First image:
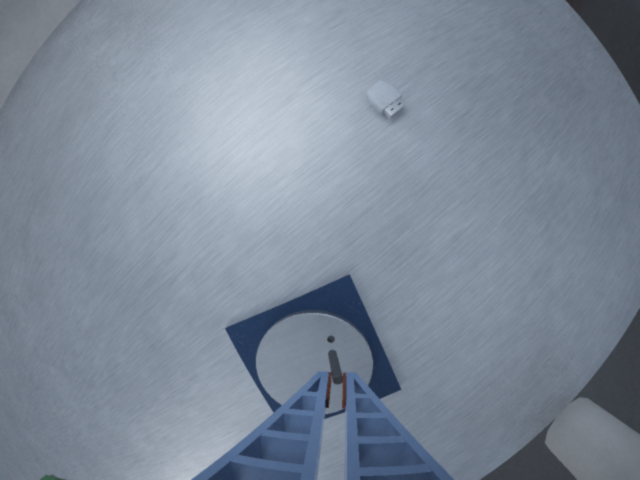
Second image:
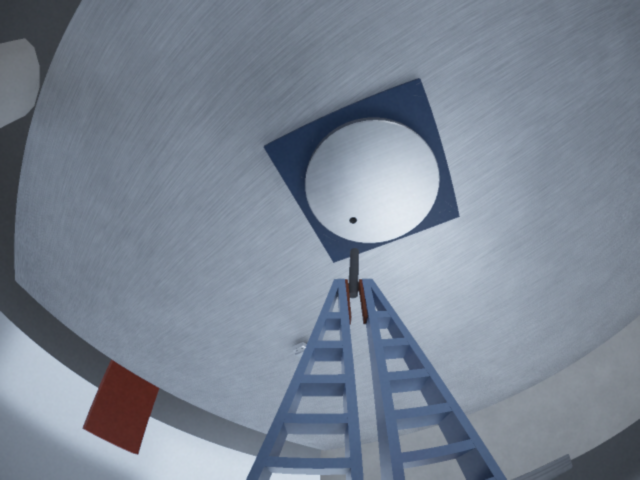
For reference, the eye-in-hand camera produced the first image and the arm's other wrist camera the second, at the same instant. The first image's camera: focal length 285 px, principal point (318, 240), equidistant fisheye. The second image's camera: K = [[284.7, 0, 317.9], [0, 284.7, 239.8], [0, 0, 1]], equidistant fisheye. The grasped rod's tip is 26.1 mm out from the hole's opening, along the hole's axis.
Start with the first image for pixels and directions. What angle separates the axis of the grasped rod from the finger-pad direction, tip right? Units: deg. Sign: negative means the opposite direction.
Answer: -7
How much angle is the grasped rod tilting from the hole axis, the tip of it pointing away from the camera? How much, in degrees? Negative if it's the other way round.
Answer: 1
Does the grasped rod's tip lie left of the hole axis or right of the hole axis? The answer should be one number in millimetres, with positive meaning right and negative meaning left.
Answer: 0.9
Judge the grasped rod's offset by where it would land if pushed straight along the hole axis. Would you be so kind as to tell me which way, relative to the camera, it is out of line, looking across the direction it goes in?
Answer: Toward the camera
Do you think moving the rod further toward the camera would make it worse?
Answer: Yes
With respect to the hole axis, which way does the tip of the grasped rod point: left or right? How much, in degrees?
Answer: left, 5°
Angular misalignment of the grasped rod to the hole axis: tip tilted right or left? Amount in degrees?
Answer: left, 5°
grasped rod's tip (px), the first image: (332, 353)
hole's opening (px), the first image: (331, 339)
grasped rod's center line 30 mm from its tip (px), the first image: (338, 379)
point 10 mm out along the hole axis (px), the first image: (330, 345)
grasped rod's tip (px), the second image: (354, 251)
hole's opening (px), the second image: (353, 220)
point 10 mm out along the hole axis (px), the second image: (354, 230)
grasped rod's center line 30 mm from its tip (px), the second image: (352, 294)
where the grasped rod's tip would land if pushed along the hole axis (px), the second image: (351, 223)
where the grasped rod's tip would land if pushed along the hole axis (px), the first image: (332, 336)
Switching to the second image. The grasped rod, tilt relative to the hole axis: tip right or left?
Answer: right
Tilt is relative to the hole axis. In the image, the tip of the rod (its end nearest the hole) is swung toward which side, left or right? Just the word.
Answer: right
